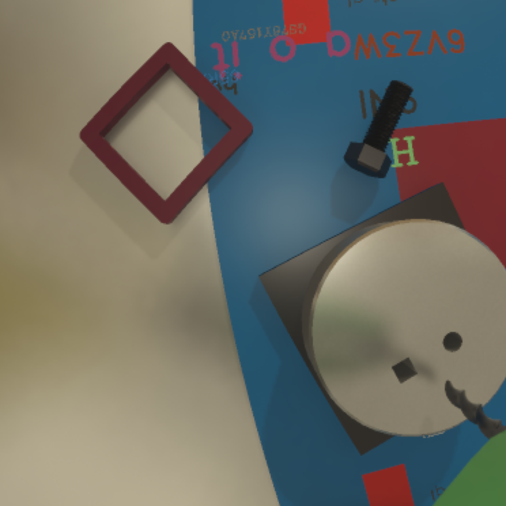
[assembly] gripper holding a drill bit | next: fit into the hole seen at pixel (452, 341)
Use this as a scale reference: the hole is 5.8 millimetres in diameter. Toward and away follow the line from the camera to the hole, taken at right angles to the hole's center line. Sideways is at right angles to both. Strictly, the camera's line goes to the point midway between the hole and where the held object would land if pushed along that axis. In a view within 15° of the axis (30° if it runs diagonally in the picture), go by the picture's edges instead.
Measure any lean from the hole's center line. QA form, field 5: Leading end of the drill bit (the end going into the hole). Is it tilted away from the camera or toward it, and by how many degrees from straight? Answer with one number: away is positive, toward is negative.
2.1°
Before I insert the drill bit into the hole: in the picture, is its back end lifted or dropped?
Dropped
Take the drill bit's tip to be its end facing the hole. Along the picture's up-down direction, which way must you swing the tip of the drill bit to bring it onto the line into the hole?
Downward
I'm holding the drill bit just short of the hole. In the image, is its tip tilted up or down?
Up
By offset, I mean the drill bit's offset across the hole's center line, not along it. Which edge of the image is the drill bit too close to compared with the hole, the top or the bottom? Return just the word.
bottom
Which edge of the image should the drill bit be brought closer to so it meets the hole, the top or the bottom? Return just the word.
top
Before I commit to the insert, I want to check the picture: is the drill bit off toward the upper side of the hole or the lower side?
It's off toward the lower side in the picture.
